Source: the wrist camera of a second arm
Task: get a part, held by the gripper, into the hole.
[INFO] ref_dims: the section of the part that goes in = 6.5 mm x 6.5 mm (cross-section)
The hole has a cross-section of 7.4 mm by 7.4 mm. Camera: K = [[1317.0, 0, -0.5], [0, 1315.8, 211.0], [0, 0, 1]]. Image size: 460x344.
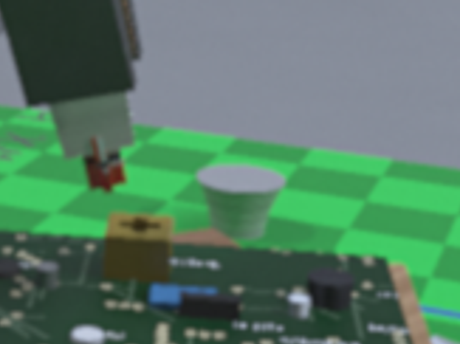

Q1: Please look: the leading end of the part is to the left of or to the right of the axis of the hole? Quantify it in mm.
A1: left, 5.8 mm
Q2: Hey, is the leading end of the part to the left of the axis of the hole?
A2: yes
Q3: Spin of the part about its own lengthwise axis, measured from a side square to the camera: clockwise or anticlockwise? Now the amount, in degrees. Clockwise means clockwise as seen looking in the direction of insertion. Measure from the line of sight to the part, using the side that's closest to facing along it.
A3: Unclear from this view: probably between 34° clockwise and 1° anticlockwise. A closer look or another angle would help.
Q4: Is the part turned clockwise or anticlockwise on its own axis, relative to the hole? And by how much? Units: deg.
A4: Can't tell exactly from this view: probably between 19° clockwise and 15° anticlockwise. I'd look again from closer, or from another side.
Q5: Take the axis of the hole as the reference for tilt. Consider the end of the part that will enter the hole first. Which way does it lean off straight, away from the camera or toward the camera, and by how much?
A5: Away from the camera, 7°
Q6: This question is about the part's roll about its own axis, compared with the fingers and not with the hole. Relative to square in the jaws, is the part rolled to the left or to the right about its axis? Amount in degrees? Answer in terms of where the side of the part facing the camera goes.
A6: Can't tell exactly from this view: probably between 7° left and 28° right. A closer look or another angle would help.
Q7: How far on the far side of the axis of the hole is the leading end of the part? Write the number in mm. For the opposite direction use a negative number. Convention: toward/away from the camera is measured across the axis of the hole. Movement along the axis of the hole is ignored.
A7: -8.2
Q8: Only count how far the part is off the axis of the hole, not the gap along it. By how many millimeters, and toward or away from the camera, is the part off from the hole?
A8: 8.2 mm toward the camera.
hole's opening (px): [139, 224]
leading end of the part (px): [108, 185]
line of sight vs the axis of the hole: 70°
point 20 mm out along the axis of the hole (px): [145, 116]
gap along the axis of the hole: 10.0 mm
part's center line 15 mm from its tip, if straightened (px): [111, 99]
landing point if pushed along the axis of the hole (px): [105, 239]
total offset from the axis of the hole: 10.1 mm
